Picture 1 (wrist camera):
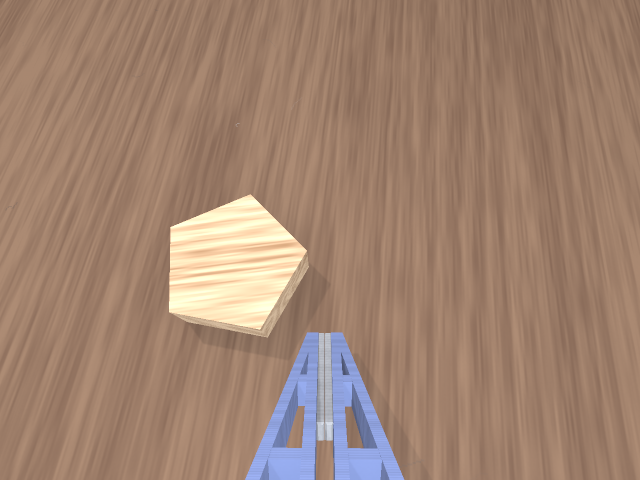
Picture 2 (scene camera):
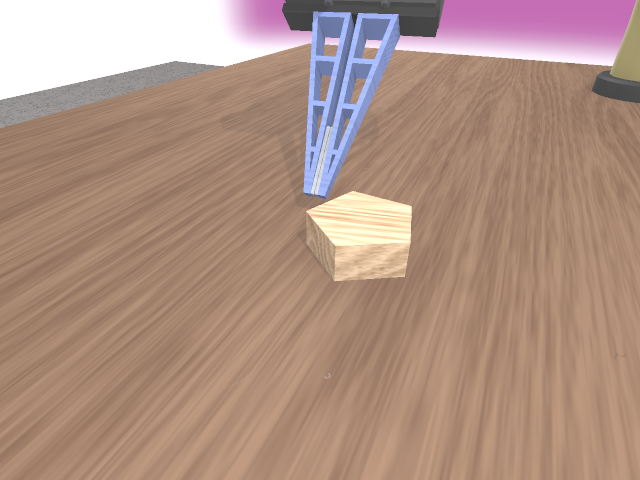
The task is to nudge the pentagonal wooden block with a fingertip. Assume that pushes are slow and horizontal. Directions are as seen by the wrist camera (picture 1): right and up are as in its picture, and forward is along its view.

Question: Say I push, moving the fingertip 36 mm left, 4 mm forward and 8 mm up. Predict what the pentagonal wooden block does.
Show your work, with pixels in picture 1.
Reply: The push goes from [324, 339] to [227, 315].
In picture 1, it goes mostly left.
The center of mass is at [237, 268].
The push's line passes below the center of mass.
Pushing left, below the center of mass, turns it clockwise.
Answer: It slides, and turns clockwise by about 30° (seen from above).

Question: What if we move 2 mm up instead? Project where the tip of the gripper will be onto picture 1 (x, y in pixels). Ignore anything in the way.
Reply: [324, 335]

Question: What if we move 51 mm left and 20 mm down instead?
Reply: [183, 395]

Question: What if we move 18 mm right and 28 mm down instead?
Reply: [373, 418]

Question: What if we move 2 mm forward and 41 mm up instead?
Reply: [324, 227]

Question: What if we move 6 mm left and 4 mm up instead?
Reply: [309, 329]

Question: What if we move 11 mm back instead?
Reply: [325, 348]
